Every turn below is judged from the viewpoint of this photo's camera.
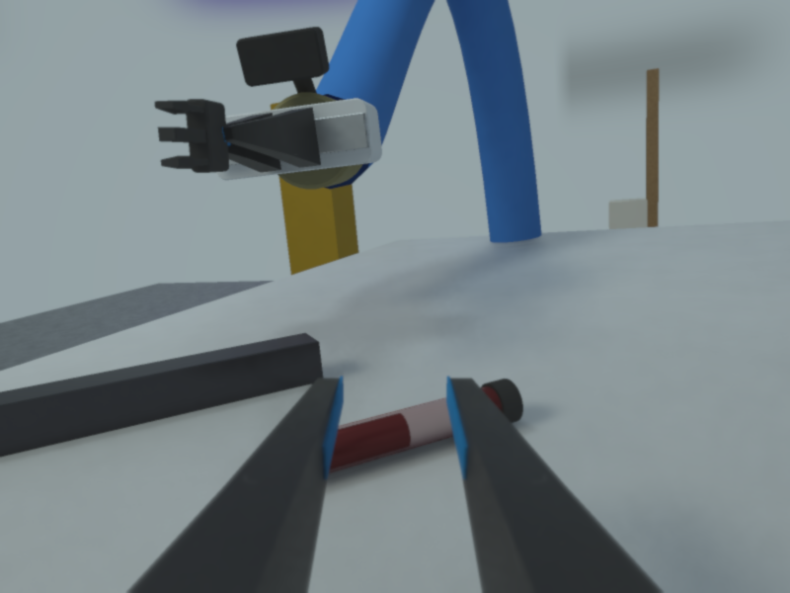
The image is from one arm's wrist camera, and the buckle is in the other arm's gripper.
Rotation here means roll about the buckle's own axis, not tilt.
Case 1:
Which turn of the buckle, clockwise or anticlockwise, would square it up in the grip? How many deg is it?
Anticlockwise, 6 degrees
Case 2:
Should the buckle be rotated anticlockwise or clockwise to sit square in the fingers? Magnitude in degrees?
Anticlockwise, 6 degrees
